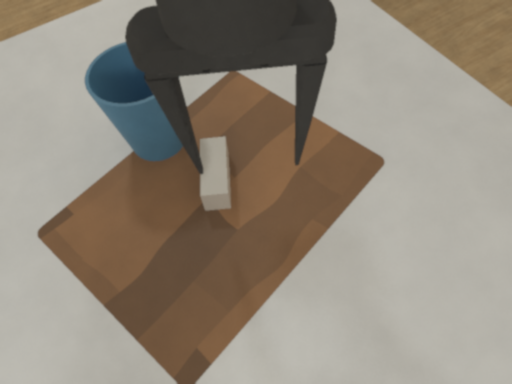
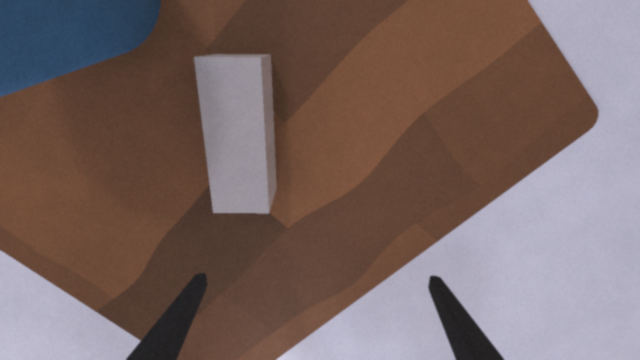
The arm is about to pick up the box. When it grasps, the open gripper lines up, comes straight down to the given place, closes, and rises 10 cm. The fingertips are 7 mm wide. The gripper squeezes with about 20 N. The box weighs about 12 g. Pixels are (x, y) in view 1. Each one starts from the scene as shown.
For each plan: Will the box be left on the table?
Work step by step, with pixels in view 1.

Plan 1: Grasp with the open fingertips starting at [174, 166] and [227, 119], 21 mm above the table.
Way in: clear.
The fingers overlap it by 7 mm from their tips.
They meet a corner or a slope.
That's too steep for friction to hold.
Answer: Yes.

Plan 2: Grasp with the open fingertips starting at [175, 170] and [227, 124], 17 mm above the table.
Way in: clear.
The fingers overlap it by 12 mm from their tips.
They meet a corner or a slope.
That's too steep for friction to hold.
Answer: Yes.

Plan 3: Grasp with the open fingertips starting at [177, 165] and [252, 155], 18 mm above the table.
Way in: clear.
The fingers overlap it by 11 mm from their tips.
Width at the pads: 25 mm
Once gripped, the pads press on it head-on.
Weight: about 12 g
Center of mass: [215, 173], 13 mm horizontally from the middle of where it's gripped
The pads can hold that.
Answer: No.
